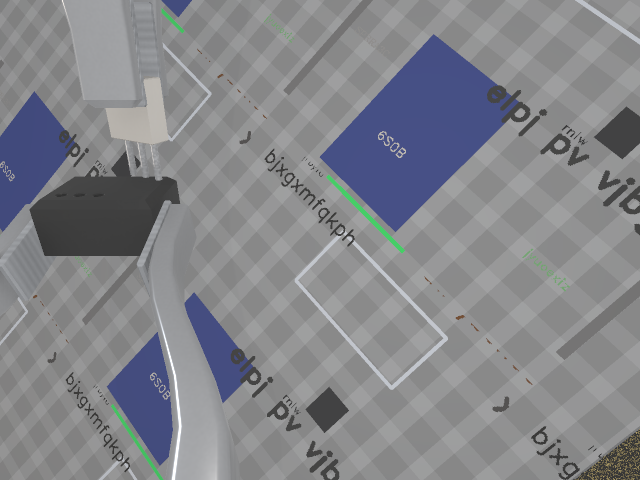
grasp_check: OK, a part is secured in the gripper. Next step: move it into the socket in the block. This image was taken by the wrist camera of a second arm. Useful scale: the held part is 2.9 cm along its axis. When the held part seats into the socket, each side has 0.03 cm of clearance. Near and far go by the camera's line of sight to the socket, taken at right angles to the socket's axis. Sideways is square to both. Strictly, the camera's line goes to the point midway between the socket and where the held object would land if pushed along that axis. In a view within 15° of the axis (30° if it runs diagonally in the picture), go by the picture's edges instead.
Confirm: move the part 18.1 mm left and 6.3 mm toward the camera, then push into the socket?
Not yet. Roll the part 26° counterclockwise, as seen from its back end. Then make that move, and push it straight in.
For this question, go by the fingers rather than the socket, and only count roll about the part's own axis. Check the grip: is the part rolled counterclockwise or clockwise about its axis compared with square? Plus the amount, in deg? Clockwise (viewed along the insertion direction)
26° clockwise
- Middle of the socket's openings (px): (79, 194)
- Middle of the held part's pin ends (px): (146, 176)
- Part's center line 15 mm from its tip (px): (137, 126)
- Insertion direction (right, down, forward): [0.00, 0.89, 0.46]
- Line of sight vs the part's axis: 73°
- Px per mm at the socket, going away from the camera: 1.2
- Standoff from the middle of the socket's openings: 0.5 mm
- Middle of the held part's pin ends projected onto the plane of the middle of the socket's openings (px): (146, 178)
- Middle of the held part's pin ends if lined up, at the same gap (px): (79, 192)
